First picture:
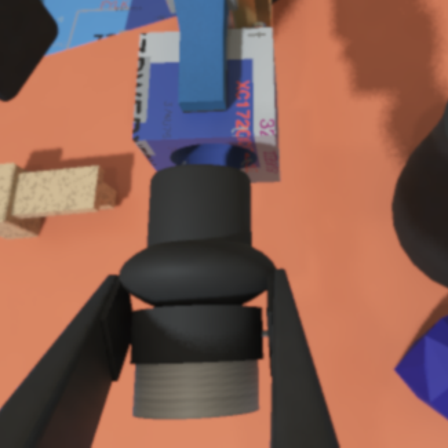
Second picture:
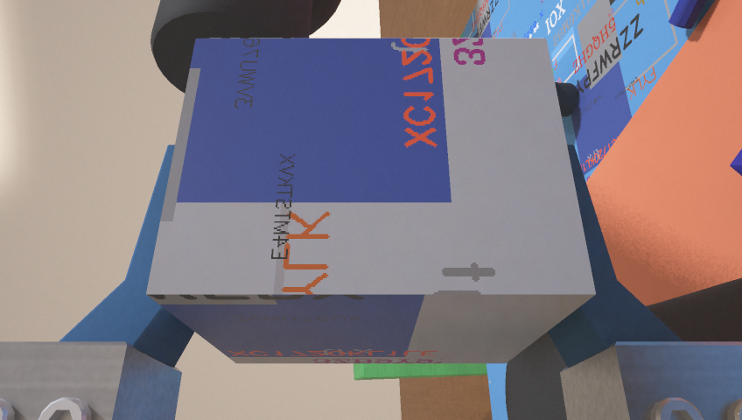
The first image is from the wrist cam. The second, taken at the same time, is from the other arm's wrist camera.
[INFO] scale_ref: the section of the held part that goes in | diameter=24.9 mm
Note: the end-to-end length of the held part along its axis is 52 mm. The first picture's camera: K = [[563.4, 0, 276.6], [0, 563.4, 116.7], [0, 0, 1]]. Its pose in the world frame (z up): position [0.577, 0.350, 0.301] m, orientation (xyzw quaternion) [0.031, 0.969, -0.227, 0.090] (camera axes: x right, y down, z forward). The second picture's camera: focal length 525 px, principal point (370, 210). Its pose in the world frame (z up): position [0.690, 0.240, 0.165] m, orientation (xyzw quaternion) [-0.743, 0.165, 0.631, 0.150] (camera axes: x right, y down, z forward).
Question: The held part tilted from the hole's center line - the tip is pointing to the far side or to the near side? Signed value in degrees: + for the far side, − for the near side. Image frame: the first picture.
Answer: -1
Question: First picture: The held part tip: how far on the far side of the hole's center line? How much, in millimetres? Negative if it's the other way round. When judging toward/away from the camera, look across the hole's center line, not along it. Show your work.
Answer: The first picture: tip at (201, 178), hole at (214, 158)
The second picture: tip at (229, 67), hole at (342, 127)
Let g be the gap along the axis, d the offset away from the first picture's camera, and s the offset to the right in the first picture
s ≈ -3.3 mm
In the first picture it looks 4.8 mm out along the axis: 0.94 g + 0.33 d = 4.8
In the second picture it looks -18.9 mm across the axis (right is positive): 0.98 d + 0.22 s = -18.9
Solving: g = 11.6 mm, d = -18.5 mm
Answer: -18.5
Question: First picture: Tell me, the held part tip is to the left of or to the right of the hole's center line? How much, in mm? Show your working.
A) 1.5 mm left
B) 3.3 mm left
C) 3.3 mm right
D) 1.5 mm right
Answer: Tip at (201, 178), hole at (214, 158)
Gap along the axis ≈ 11.6 mm
Pushed straight in, it lands at (202, 134)
Its miss has a component of 12.1 px left
Scale that way ≈ 3.69 px/mm
Offset = 12.1 / 3.69 = 3.3 mm
Answer: B
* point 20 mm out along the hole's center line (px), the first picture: (212, 227)
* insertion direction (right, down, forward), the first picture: [-0.03, -0.92, 0.40]
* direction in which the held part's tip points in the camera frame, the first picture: [-0.03, -0.93, 0.37]
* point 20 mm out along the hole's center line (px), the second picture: (345, 31)
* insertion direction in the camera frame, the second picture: [0.00, 0.90, -0.44]
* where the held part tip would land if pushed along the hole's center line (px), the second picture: (220, 126)
